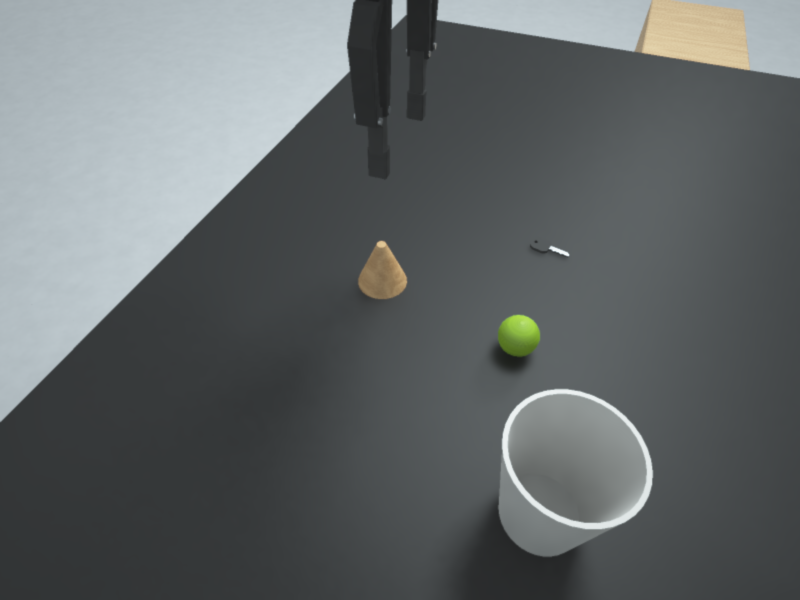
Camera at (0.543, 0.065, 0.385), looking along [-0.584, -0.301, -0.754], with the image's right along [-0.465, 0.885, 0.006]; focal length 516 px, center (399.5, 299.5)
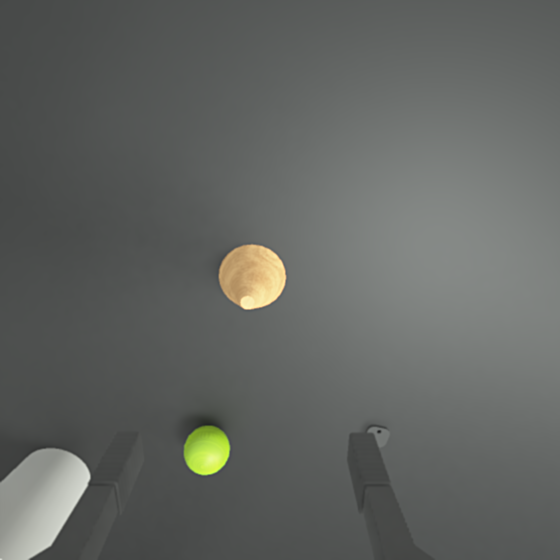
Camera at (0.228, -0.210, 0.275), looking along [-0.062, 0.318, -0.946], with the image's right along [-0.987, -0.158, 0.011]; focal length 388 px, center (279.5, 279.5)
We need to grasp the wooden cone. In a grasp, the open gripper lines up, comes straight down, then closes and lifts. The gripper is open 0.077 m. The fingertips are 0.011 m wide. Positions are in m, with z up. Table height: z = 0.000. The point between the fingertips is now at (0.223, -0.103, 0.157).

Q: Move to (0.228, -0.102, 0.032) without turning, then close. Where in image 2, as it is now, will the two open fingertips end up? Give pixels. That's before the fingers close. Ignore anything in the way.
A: (194, 312) and (307, 313)

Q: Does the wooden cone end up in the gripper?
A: No
